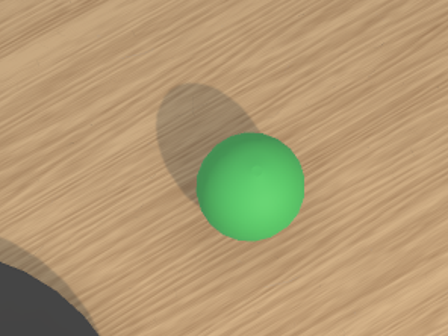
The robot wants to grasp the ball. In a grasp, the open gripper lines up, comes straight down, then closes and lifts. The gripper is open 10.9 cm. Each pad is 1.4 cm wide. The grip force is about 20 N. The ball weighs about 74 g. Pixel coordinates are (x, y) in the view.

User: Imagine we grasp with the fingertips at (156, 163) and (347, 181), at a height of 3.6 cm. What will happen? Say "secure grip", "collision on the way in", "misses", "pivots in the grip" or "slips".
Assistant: secure grip
